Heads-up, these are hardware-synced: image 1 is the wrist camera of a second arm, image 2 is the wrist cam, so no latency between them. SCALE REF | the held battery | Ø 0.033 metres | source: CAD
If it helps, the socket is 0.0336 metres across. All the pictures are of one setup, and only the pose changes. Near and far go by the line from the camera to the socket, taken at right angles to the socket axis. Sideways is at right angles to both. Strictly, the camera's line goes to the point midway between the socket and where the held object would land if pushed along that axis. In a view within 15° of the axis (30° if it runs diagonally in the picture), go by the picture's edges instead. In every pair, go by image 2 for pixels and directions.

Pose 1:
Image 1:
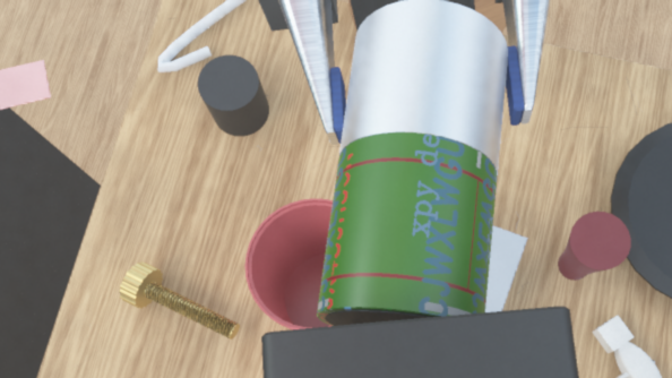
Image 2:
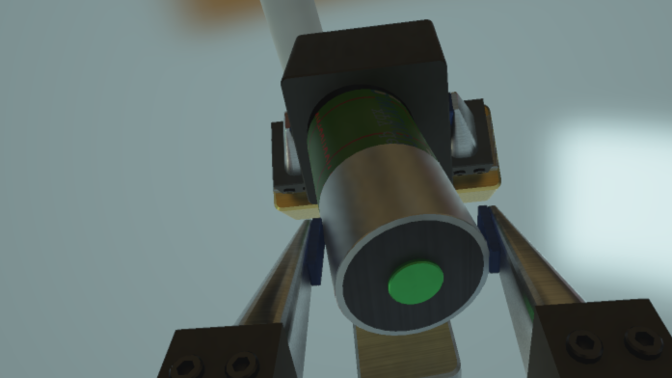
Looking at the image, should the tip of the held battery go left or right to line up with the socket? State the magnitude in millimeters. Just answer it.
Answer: 0.0 mm

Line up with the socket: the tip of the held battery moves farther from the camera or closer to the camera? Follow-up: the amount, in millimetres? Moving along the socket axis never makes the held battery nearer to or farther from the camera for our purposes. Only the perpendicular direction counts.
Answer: 0.0 mm

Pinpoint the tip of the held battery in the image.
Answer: [361, 138]

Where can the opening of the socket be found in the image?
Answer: [361, 133]

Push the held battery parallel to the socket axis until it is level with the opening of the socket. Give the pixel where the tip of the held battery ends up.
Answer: [361, 133]

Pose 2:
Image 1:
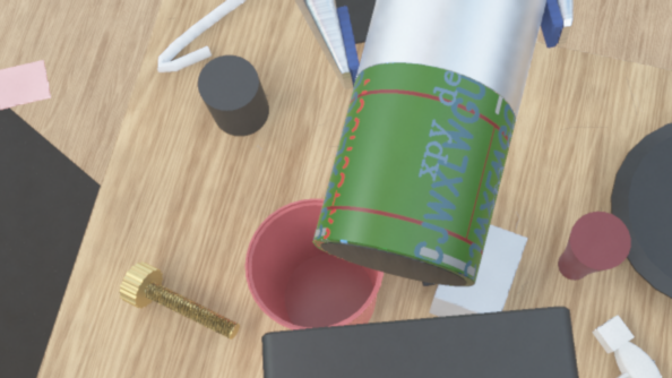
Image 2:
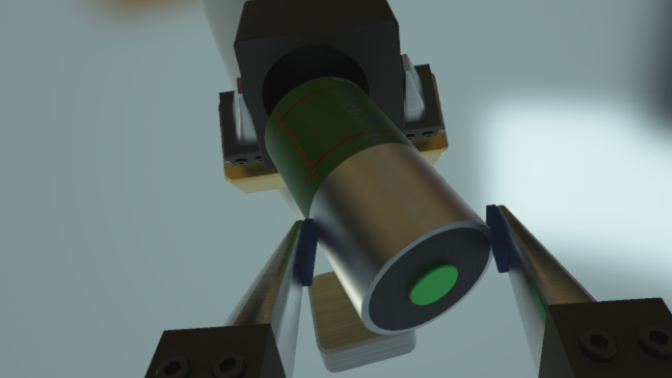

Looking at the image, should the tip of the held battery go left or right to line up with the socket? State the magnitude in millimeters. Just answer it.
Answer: 0.1 mm left

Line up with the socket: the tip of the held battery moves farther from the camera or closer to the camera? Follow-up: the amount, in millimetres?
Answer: 2.1 mm closer

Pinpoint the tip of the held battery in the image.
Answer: [319, 126]

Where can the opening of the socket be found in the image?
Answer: [316, 96]

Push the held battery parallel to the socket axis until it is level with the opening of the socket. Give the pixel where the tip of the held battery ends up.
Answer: [317, 101]

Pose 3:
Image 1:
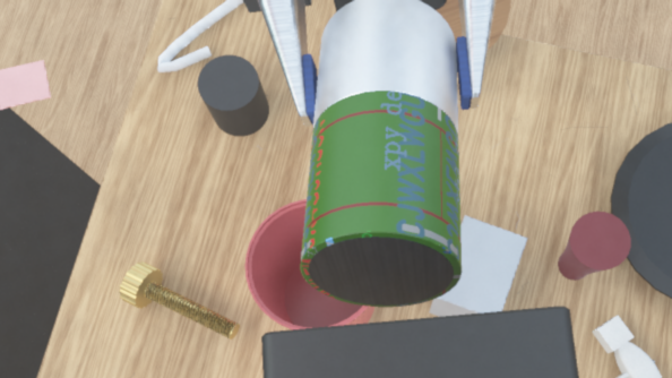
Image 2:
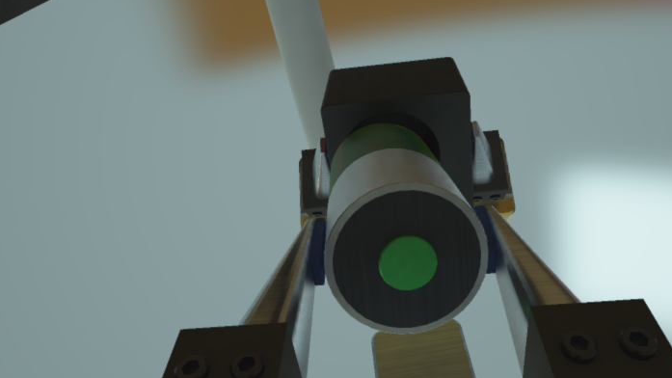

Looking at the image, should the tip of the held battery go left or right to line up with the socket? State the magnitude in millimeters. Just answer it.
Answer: 3.0 mm right

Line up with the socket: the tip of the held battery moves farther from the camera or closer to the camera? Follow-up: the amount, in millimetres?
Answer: 1.9 mm farther

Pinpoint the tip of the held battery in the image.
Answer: [382, 174]

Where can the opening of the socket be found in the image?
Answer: [391, 157]

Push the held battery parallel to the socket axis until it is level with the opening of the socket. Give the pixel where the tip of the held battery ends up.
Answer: [382, 152]

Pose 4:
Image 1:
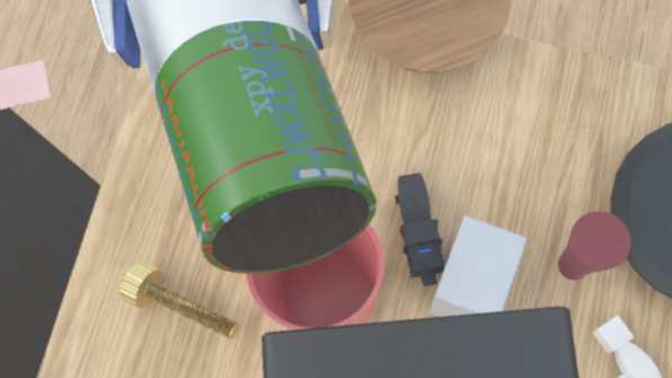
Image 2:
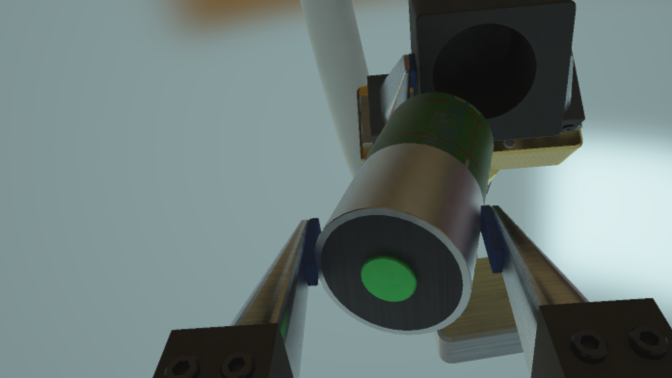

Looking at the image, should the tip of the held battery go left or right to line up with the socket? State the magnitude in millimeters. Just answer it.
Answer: 20.5 mm right

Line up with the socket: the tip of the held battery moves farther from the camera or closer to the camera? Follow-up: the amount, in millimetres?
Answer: 6.5 mm closer

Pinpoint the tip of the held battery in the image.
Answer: [438, 142]

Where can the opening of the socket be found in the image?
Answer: [484, 74]

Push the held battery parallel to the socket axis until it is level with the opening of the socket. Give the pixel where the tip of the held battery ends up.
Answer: [431, 112]

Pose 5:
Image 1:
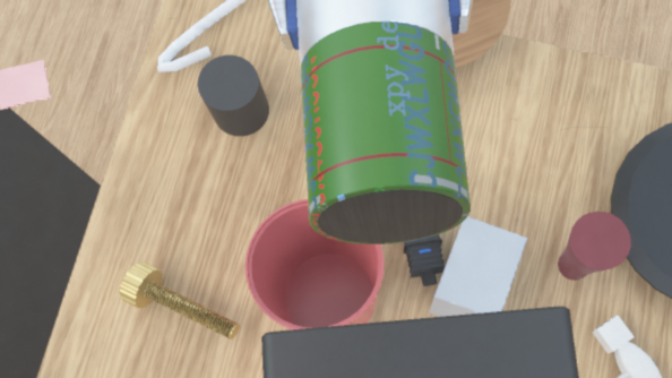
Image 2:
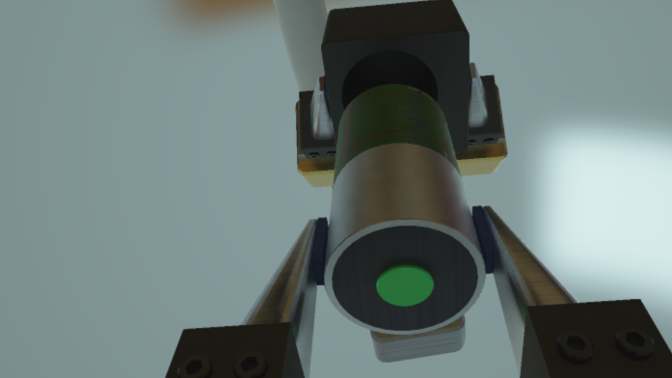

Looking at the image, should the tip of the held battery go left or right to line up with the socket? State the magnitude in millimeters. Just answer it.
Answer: 0.0 mm

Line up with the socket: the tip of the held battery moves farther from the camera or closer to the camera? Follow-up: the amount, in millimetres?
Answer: 0.0 mm

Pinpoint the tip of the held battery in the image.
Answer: [392, 132]

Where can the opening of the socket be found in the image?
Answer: [389, 96]

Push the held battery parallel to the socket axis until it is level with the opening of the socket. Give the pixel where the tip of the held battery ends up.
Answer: [389, 96]

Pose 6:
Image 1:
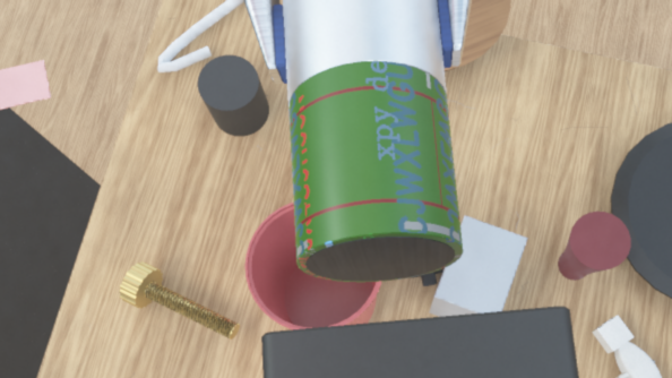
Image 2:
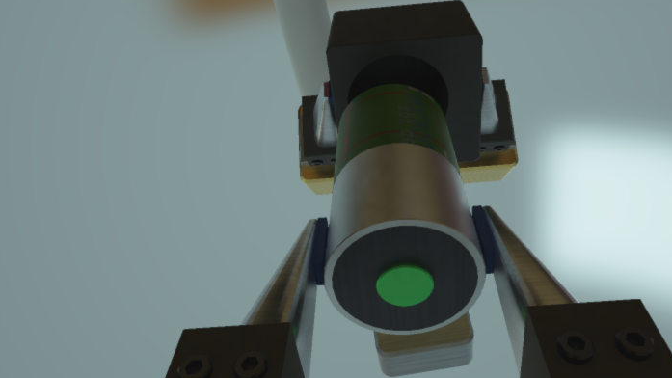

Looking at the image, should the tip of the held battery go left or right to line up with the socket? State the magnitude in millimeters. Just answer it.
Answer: 2.6 mm right

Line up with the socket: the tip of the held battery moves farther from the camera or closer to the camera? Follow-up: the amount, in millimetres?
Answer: 1.7 mm closer

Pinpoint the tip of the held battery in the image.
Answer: [392, 132]

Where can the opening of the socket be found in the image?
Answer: [398, 102]

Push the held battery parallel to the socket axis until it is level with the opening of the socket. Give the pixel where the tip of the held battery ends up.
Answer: [390, 108]
